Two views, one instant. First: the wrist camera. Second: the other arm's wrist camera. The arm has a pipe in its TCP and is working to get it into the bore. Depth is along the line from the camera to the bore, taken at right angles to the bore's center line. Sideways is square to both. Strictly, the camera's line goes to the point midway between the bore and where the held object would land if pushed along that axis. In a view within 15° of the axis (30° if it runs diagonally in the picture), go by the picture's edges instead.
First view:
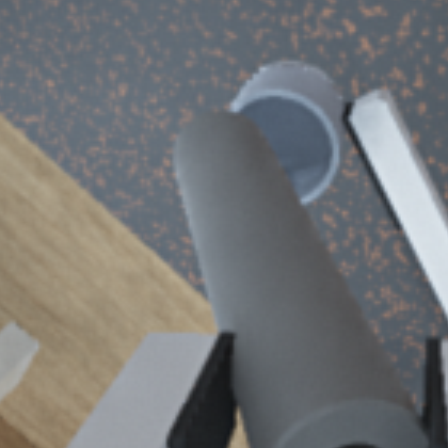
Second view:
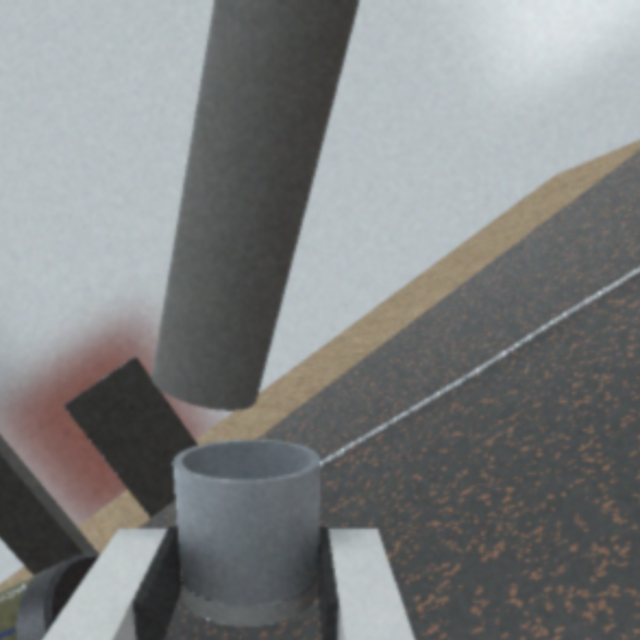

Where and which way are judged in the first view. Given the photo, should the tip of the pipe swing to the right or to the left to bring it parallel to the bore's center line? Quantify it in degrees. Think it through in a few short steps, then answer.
Tip at (221, 157)
50 mm back along its center line: (254, 238)
If it were straight, that would be at (174, 238)
The difference has a component of 71.8 px to the right
At about 5.29 px/mm, that's 71.8 / 5.29 = 13.6 mm
Its tail end leans asin(13.6 / 50) = 16° that way, so its tip points to the left
=> 16° right
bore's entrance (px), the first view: (277, 150)
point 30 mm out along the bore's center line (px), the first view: (260, 191)
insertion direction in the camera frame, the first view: [0.03, -0.46, 0.89]
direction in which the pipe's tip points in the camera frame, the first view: [-0.27, -0.46, 0.85]
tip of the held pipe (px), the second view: (205, 387)
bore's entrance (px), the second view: (247, 458)
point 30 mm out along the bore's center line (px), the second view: (243, 310)
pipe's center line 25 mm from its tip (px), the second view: (230, 267)
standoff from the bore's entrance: 13.7 mm
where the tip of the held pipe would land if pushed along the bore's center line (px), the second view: (208, 448)
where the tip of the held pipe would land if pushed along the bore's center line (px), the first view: (231, 139)
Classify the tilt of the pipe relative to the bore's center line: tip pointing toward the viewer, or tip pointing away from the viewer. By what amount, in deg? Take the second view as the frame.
10° away
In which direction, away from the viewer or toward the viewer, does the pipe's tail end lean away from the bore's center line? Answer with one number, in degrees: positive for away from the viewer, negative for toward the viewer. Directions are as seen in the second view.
-10
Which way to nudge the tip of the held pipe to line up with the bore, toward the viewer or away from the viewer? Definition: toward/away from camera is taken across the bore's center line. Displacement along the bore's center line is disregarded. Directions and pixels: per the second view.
toward
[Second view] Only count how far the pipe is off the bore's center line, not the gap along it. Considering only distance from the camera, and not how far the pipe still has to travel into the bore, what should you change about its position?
Move it closer to the camera
